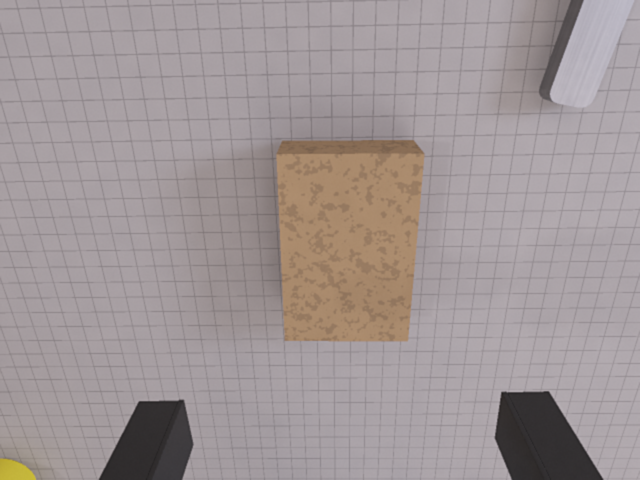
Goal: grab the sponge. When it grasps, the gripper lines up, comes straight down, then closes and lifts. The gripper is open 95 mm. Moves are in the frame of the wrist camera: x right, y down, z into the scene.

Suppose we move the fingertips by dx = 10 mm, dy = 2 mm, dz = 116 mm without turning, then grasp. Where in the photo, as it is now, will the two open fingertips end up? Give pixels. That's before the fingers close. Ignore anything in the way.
(265, 344) and (435, 339)

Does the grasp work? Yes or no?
No

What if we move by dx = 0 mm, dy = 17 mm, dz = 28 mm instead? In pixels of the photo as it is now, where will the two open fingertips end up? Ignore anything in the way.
(210, 437) and (467, 431)

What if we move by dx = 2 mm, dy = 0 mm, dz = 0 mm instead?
(195, 421) and (503, 414)

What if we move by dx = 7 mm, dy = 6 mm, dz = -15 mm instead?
(198, 466) and (544, 459)

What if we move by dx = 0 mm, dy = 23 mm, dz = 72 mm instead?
(232, 409) and (437, 404)

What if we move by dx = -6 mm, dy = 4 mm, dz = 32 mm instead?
(198, 399) and (449, 393)
